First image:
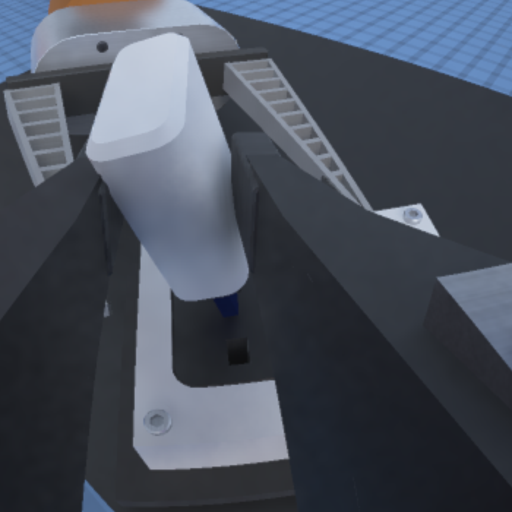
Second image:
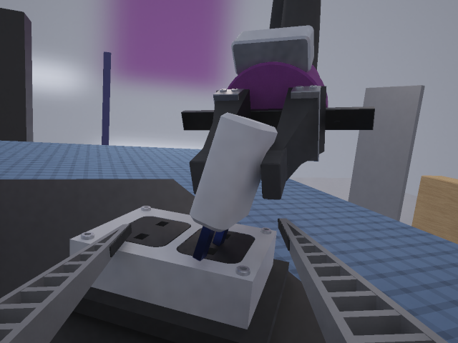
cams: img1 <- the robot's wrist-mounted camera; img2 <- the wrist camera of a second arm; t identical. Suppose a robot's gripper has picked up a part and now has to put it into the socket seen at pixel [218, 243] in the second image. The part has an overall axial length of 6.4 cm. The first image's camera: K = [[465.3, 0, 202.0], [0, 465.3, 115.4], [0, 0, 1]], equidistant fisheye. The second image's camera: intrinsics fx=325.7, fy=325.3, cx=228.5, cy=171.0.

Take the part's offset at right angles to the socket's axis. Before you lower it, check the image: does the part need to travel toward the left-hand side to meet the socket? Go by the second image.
No
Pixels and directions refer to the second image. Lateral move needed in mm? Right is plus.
4.2 mm
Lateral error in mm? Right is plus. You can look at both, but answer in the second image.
-4.2 mm
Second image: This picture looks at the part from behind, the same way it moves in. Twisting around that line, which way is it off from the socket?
Clockwise.
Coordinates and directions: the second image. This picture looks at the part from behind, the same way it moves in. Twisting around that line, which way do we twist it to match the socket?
Counterclockwise.
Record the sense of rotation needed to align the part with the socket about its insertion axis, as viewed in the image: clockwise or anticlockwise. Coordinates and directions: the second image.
anticlockwise
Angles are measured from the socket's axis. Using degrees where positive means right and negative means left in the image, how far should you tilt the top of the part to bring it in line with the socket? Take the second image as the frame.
-13°
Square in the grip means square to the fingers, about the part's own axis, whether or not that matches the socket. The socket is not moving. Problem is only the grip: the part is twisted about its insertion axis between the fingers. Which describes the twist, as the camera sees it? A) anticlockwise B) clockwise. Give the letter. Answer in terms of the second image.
B
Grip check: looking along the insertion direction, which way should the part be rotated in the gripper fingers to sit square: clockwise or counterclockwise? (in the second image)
Counterclockwise
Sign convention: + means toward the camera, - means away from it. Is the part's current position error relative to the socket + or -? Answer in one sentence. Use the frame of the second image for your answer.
The error is +.
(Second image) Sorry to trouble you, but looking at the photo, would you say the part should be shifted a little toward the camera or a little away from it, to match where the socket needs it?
away
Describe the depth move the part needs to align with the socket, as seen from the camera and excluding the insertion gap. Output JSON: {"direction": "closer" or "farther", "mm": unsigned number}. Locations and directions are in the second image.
{"direction": "farther", "mm": 12.5}
